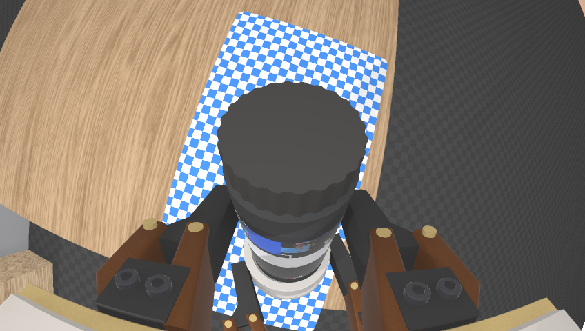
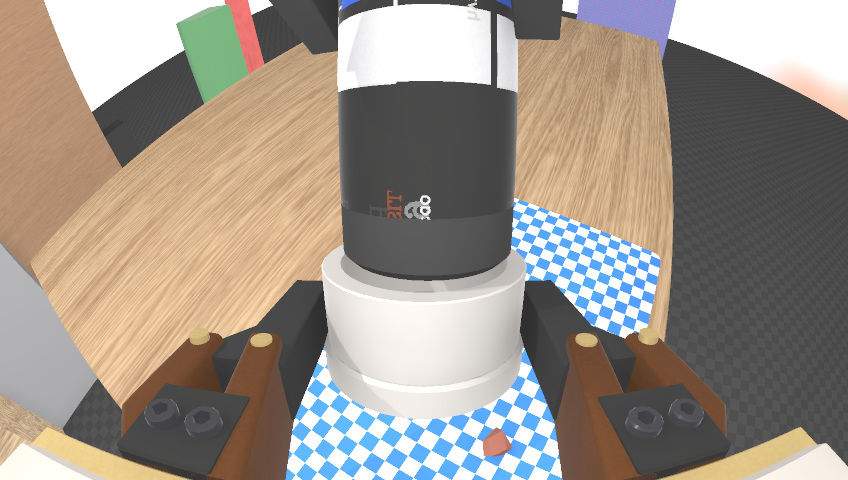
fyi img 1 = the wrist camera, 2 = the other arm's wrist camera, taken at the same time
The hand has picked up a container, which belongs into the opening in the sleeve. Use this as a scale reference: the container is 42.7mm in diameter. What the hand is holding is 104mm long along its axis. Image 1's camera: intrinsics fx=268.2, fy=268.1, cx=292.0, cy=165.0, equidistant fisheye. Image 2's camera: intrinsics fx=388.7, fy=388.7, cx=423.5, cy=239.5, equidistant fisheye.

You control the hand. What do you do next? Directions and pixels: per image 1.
Move the container 1 mm left and 1 mm away from the camera. Then push it straight in.

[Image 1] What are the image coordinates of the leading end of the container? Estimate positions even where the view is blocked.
(289, 248)

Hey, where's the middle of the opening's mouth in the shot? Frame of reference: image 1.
(287, 248)

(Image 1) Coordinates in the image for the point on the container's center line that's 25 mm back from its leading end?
(289, 234)

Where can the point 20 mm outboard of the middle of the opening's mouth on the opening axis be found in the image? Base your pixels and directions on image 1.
(287, 237)

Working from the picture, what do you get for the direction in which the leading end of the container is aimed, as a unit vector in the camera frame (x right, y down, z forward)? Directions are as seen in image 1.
[-0.02, 0.58, 0.82]

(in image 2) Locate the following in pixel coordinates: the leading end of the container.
(427, 251)

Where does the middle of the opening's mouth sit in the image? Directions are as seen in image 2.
(423, 257)

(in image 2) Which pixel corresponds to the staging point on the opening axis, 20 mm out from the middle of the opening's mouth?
(423, 181)

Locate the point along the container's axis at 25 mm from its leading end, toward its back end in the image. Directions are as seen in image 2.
(427, 153)

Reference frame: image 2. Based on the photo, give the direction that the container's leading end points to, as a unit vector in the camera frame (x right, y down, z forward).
[0.00, 0.96, 0.29]

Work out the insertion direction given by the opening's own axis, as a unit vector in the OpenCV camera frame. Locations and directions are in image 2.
[0.00, 0.96, 0.29]

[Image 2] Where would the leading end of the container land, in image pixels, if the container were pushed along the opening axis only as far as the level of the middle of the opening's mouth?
(427, 259)

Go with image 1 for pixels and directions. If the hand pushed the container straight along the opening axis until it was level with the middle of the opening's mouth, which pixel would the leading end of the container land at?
(289, 249)
